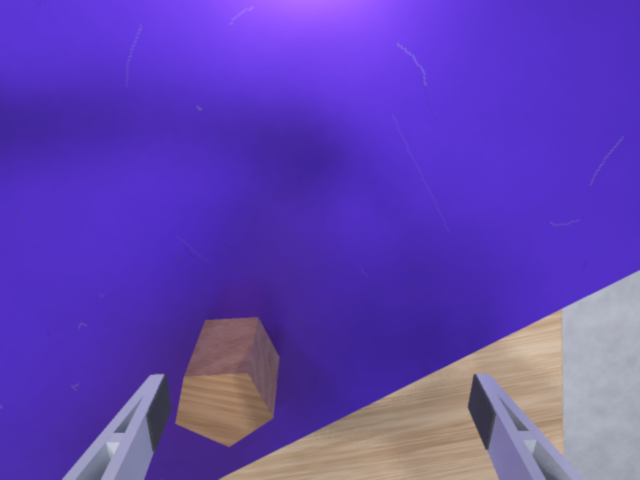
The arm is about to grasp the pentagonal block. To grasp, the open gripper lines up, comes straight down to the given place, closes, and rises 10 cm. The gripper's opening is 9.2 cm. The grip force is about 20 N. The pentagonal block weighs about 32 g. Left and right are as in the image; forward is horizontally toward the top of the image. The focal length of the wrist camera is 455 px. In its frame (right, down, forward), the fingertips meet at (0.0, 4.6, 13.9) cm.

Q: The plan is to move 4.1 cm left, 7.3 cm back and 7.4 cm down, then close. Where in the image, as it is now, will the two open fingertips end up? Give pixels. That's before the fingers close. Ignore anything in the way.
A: (148, 402) and (327, 402)

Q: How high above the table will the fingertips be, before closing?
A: 1.3 cm

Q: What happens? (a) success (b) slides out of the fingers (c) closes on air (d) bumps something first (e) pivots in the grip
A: b

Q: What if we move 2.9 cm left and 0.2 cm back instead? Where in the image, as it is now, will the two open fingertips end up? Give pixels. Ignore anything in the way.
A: (73, 399) and (374, 398)

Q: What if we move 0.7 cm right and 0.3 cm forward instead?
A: (192, 383) and (494, 382)

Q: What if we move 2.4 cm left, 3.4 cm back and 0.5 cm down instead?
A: (115, 458) and (383, 457)

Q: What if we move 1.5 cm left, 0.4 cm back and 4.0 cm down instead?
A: (162, 327) and (398, 327)
